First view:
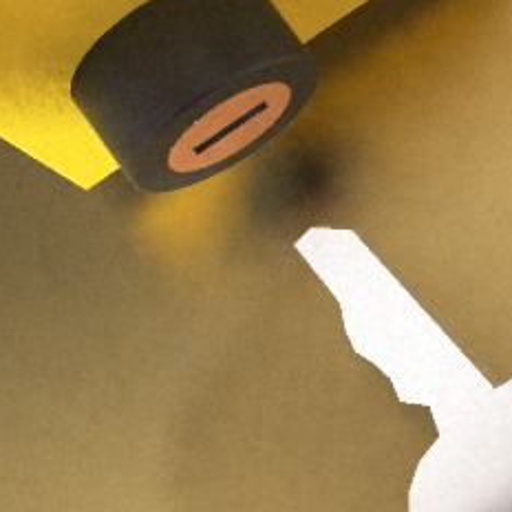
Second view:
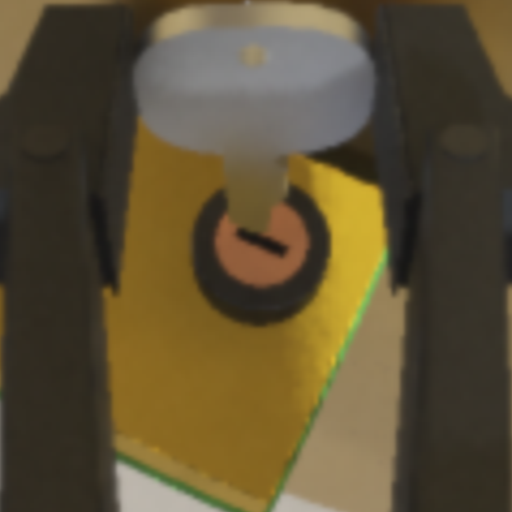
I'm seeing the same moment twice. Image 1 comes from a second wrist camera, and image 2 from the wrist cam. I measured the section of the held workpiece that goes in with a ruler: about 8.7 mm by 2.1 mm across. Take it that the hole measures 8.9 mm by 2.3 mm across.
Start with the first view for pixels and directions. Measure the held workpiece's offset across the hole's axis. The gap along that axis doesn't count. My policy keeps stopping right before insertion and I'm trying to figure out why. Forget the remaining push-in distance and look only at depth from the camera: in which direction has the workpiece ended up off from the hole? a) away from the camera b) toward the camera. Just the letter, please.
b

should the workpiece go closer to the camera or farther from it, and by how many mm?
farther from the camera, 2.1 mm

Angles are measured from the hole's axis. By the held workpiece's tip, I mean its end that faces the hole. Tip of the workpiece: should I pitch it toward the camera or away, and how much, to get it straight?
Away, 5°

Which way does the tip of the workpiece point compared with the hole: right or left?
Left
